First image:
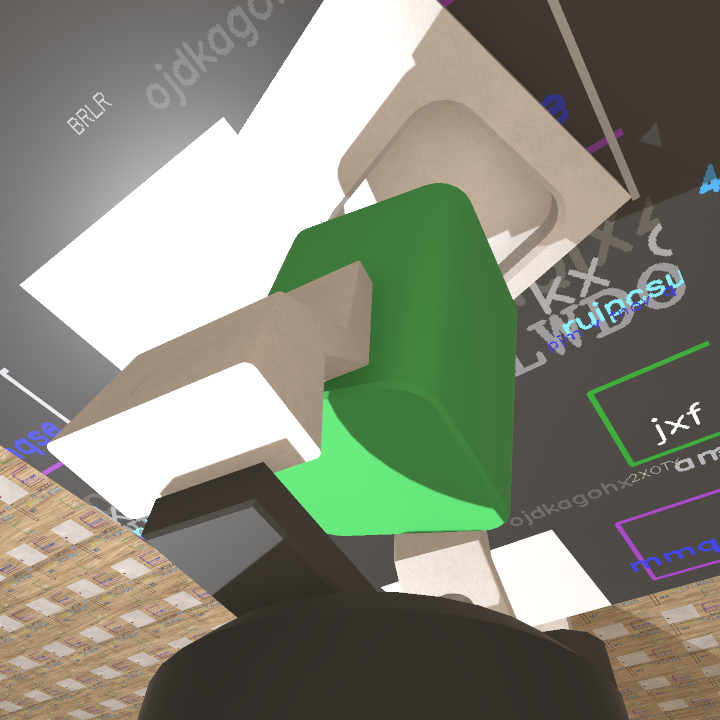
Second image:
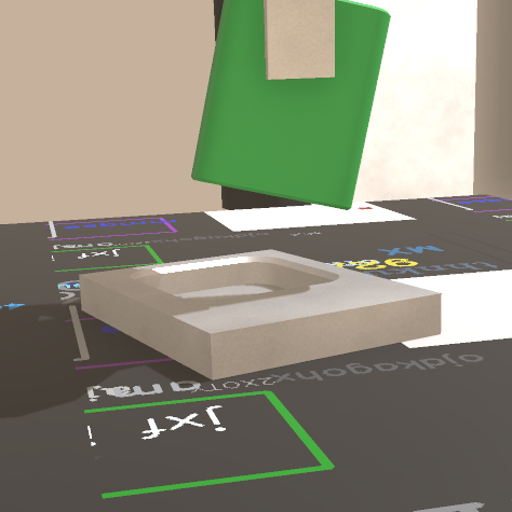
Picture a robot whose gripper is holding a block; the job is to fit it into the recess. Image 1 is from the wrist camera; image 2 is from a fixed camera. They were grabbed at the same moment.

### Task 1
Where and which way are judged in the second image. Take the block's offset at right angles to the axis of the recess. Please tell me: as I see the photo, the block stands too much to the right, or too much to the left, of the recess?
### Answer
Too much to the right
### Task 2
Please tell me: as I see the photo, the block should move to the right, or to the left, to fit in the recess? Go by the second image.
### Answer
To the left
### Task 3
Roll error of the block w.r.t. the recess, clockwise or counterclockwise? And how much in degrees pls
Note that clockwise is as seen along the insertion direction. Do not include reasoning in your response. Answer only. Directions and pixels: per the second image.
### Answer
Clockwise, 24°
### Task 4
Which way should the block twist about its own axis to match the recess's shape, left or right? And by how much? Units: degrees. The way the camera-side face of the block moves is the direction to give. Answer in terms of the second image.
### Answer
Right, 24°
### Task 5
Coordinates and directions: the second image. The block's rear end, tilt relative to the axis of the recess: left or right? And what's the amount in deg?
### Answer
Right, 13°
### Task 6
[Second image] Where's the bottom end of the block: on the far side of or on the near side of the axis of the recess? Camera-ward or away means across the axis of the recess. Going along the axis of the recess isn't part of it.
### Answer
Near side
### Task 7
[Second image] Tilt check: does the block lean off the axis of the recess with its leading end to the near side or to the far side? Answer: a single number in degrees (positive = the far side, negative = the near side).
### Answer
-6
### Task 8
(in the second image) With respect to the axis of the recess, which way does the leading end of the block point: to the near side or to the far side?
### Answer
Near side
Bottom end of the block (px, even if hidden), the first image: (406, 280)
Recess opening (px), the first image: (443, 227)
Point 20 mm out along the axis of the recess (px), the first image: (448, 255)
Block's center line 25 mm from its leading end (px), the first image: (391, 341)
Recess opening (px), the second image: (232, 275)
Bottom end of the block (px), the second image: (267, 194)
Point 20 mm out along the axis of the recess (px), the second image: (230, 220)
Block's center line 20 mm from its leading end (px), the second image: (278, 138)
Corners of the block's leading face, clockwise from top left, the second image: (192, 179), (324, 205), (352, 211), (199, 181)
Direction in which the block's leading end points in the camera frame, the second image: [-0.19, 0.97, 0.12]
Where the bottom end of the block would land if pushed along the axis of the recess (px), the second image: (269, 275)
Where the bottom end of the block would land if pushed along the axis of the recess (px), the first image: (404, 236)
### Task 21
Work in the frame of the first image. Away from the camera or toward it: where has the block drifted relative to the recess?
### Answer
Away from it
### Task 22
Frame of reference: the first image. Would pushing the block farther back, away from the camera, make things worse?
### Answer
Yes
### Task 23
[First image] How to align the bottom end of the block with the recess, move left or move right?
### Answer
Right
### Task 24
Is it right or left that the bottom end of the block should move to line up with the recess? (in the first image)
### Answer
Right
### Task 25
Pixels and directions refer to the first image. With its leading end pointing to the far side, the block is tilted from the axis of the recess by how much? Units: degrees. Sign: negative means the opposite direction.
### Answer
-9
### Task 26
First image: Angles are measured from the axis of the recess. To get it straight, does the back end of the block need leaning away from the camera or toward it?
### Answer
Toward the camera
